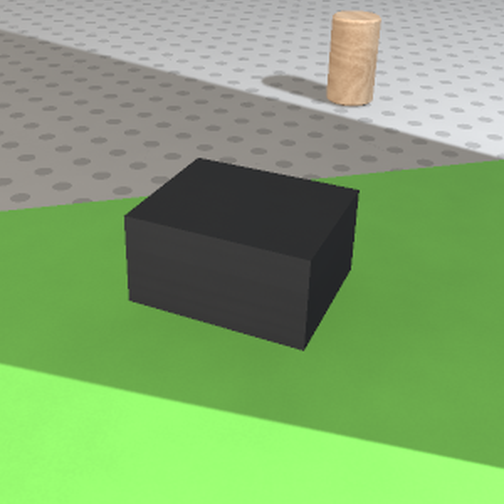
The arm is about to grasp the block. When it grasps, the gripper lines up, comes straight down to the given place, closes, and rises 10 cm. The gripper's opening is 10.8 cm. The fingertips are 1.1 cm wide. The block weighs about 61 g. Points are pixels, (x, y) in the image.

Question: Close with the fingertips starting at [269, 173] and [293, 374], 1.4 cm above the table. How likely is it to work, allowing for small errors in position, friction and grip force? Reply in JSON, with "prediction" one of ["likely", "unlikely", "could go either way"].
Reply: {"prediction": "likely"}
